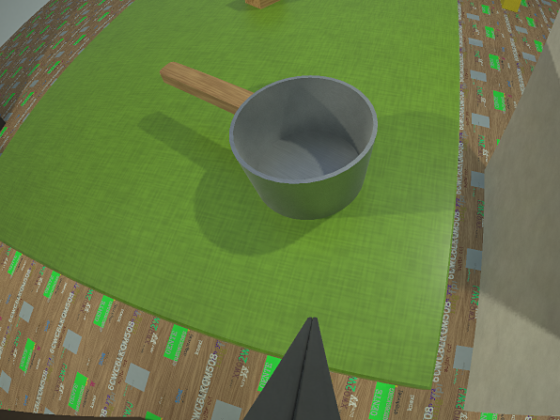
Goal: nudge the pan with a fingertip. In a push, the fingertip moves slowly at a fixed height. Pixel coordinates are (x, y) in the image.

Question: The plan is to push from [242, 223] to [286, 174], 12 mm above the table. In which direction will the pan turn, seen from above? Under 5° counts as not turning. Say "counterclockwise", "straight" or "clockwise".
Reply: straight
